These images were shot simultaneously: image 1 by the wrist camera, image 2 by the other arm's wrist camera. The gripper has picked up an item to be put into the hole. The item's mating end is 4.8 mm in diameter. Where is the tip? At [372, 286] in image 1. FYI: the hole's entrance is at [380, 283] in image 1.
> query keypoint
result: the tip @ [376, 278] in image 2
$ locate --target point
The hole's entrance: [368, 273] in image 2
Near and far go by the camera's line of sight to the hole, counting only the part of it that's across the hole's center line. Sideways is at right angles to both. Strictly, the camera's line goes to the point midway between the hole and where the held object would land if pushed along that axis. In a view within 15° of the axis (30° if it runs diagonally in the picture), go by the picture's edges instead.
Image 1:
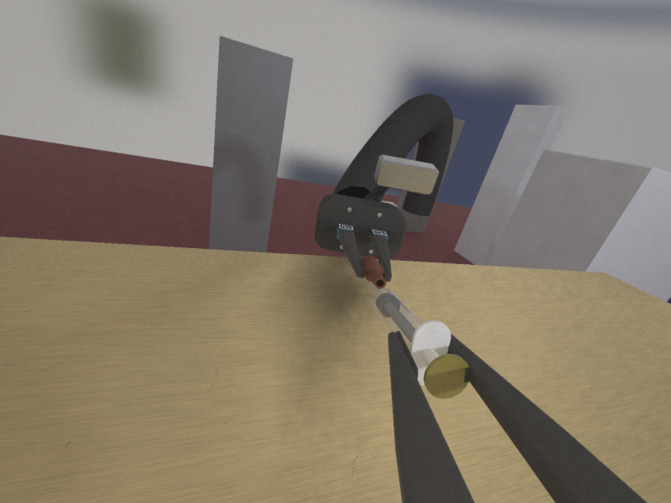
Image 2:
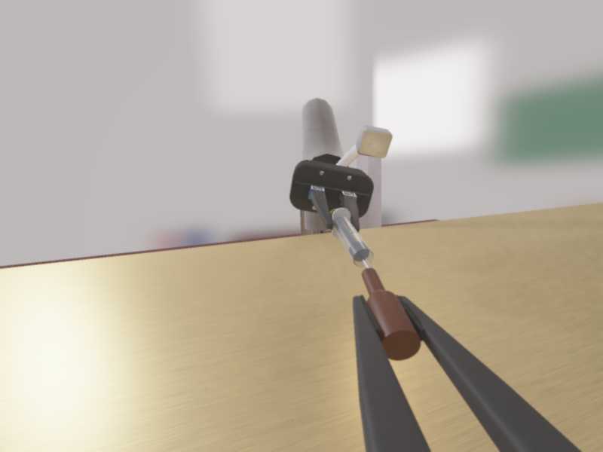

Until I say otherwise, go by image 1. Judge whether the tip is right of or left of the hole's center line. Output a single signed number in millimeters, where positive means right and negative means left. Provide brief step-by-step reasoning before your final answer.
Tip at [372, 286], hole at [380, 283]
Gap along the axis ≈ 0.4 mm
Pushed straight in, it lands at [372, 286]
Its miss has a component of 8.3 px left
Scale that way ≈ 1.47 px/mm
Offset = 8.3 / 1.47 = 5.6 mm
Answer: -5.6
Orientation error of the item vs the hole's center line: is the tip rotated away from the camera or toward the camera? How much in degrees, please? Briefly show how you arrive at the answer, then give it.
If it were straight, the item would be seen about 21° from end-on
It's seen about 24° from end-on
Its tail end leans 24 - 21 = 3° away from the camera, so its tip points toward the camera
Answer: 3 deg toward
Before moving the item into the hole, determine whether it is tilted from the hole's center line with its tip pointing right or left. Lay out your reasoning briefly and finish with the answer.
Tip at [372, 286]
50 mm back along its center line: [398, 317]
If it were straight, that would be at [388, 318]
The difference has a component of 9.0 px right
At about 1.94 px/mm, that's 9.0 / 1.94 = 4.6 mm
Its tail end leans asin(4.6 / 50) = 5° that way, so its tip points left
Answer: Left
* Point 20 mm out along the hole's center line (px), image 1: [386, 293]
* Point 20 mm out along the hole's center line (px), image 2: [361, 257]
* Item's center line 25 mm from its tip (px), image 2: [362, 256]
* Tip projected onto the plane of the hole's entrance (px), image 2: [376, 278]
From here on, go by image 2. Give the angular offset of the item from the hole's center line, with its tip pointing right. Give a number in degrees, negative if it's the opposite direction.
+5
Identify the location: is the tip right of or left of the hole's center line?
Right
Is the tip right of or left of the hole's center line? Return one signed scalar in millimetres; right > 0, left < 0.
+2.8
